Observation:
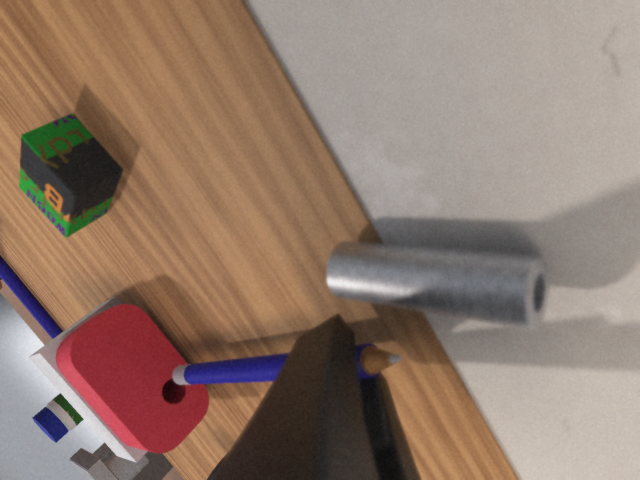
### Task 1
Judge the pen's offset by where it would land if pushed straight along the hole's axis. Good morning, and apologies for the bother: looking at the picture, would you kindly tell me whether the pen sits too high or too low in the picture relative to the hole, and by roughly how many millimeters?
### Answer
Too high, by 7.2 mm
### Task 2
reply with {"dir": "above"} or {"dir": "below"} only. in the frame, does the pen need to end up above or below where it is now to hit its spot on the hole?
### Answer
{"dir": "below"}
